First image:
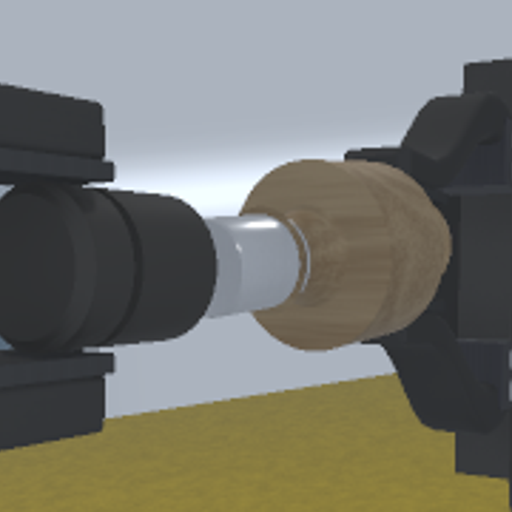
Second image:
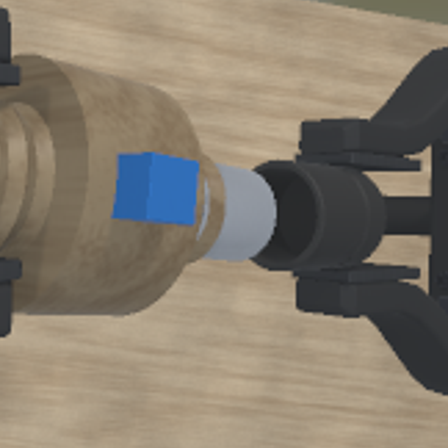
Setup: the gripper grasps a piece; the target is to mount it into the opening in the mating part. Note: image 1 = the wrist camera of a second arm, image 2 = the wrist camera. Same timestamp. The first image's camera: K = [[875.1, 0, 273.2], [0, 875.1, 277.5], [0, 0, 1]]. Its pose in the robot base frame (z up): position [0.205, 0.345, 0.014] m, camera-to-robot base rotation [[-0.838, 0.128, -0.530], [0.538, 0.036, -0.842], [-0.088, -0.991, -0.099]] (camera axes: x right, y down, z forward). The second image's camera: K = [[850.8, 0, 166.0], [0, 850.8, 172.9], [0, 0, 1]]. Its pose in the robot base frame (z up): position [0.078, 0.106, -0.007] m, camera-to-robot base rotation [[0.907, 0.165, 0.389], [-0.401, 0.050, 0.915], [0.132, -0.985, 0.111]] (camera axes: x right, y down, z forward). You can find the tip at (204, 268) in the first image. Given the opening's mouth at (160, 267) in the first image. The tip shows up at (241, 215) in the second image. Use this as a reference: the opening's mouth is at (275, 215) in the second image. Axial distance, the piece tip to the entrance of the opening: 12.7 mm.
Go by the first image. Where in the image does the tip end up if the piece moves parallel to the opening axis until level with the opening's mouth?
(148, 268)
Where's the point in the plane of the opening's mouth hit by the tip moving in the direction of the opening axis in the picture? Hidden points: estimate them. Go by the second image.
(285, 216)
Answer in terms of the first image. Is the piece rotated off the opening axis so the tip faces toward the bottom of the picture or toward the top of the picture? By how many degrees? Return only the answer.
5° down
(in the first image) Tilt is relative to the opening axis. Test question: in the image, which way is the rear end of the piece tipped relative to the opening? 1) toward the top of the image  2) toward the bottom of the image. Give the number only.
1
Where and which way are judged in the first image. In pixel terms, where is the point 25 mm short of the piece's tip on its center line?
(301, 256)
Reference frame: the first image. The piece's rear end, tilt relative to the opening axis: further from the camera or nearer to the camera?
Nearer
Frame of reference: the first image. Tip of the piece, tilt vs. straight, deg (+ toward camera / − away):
-5°
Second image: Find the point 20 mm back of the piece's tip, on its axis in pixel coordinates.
(153, 202)
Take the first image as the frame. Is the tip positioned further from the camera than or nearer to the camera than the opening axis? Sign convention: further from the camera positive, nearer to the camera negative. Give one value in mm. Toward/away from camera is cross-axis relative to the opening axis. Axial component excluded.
2.1
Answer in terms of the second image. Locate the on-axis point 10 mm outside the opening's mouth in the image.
(241, 214)
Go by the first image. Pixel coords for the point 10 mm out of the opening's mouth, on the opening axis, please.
(205, 267)
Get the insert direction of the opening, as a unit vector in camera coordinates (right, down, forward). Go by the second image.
[0.67, 0.05, 0.74]
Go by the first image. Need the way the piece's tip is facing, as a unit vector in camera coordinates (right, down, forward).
[-0.60, 0.09, -0.79]
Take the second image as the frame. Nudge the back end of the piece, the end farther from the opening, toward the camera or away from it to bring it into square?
Toward the camera
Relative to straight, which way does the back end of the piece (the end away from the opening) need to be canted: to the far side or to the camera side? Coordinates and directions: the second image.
Camera side
